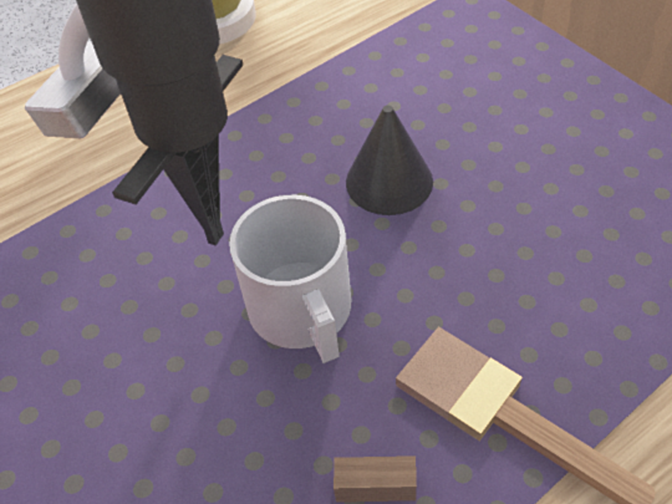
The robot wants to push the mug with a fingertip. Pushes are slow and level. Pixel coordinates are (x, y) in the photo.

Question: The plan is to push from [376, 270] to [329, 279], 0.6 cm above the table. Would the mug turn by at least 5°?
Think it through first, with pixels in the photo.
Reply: In the photo, it goes mostly left.
The center of mass is at [297, 283]. Projected to the push's height, it's at [301, 304].
The push's line passes above the center of mass.
Pushing left, above the center of mass, turns it counterclockwise.
Answer: Yes.
